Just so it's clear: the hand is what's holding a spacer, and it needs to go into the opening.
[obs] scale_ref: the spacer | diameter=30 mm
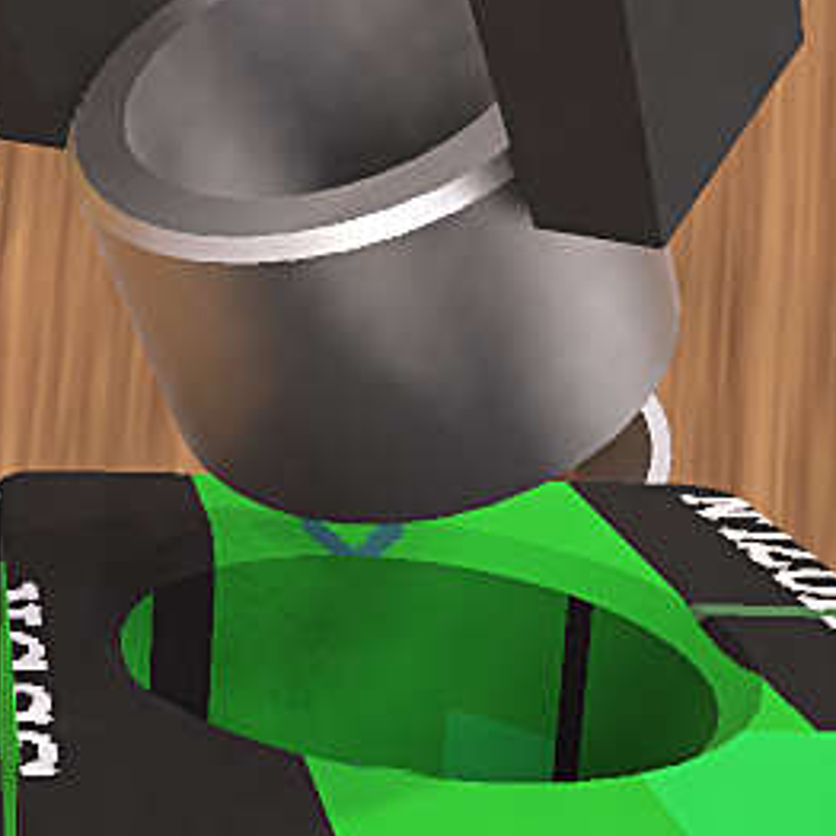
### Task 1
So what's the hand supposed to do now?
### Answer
Tilt the spacer's rear end 16.0° right and 29.6° to the far side, pivoting on its leading end. Shift the spacer 4.0 mm to the near side. Then slide it straight in.
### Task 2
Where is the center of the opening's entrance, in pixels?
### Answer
[409, 627]
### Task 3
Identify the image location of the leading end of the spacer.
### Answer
[411, 335]
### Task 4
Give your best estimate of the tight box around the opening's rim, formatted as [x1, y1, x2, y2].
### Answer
[122, 527, 722, 764]
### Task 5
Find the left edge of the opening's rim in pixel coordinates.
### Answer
[126, 593]
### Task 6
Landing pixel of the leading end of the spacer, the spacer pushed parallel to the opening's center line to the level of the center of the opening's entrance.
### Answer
[393, 600]
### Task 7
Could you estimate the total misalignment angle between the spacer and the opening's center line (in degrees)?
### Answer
33.3°
